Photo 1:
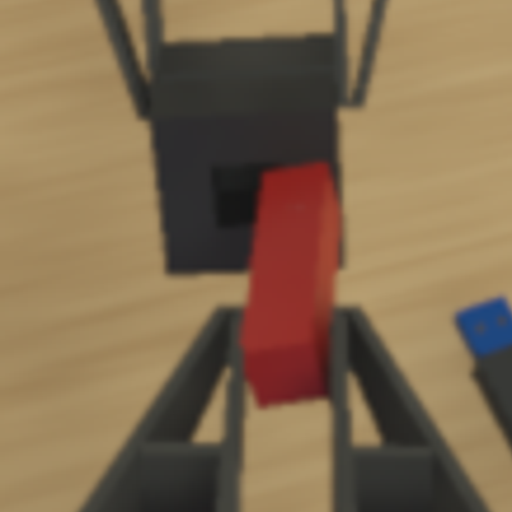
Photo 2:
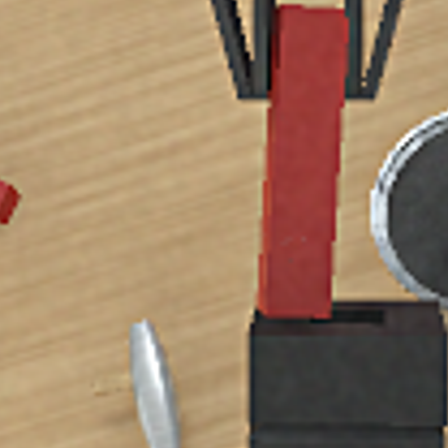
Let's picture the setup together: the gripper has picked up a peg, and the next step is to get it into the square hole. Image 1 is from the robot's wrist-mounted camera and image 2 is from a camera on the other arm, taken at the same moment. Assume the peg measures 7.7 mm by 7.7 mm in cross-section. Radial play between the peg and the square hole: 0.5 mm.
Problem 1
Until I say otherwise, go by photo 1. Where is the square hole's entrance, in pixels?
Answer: [249, 195]
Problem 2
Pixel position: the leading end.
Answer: [303, 193]
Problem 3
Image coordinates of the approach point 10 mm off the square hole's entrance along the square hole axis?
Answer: [246, 237]
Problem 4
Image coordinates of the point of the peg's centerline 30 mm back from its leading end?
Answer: [287, 343]
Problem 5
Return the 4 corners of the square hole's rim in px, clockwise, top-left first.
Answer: [210, 165], [283, 162], [287, 224], [216, 227]
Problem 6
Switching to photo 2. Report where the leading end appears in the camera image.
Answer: [292, 312]
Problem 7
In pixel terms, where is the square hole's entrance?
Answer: [347, 316]
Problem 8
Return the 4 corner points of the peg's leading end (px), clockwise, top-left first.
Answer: [256, 305], [319, 308], [329, 318], [264, 315]
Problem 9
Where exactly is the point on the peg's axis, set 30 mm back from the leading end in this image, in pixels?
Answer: [308, 56]
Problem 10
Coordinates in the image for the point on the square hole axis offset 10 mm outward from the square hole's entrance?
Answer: [348, 233]
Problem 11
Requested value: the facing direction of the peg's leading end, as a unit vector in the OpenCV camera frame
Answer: [-0.06, 0.99, 0.13]
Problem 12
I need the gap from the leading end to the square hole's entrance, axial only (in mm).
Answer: 0.5 mm
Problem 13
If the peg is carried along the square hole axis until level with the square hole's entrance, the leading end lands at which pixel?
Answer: [292, 316]
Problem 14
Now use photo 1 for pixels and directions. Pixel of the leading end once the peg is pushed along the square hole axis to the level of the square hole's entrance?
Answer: [303, 191]
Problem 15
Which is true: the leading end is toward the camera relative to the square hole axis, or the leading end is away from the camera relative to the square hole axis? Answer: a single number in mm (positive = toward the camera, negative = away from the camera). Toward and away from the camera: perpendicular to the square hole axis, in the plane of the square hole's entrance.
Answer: +0.7
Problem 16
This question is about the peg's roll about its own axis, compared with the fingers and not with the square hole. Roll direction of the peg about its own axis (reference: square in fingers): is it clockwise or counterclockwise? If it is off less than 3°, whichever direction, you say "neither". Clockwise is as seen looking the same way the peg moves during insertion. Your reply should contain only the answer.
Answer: Counterclockwise
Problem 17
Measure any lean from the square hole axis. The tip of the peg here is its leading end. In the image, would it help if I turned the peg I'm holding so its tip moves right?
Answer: No
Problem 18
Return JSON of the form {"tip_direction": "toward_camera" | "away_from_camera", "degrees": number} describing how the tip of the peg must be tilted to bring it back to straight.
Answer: {"tip_direction": "away_from_camera", "degrees": 3}
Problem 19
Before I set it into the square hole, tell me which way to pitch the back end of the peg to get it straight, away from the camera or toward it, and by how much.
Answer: Toward the camera by 3°
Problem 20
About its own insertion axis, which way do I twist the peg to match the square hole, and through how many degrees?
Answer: Clockwise, through 10 degrees.
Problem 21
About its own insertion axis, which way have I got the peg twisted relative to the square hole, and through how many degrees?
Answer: Counterclockwise, through 10 degrees.
